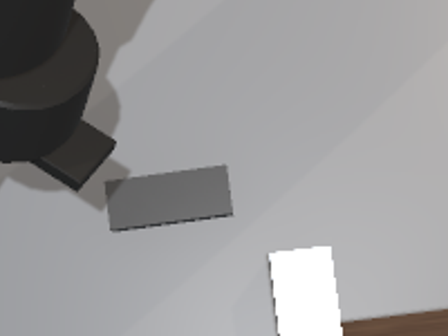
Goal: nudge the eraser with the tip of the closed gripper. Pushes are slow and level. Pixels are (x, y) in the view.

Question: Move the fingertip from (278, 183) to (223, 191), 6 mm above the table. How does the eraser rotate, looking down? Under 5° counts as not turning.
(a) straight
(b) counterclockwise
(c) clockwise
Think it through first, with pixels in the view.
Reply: In the view, it goes mostly left.
The center of mass is at (169, 198).
The push's line passes through the center of mass.
Pushing left, through the center of mass, slides it with almost no turn.
Answer: a
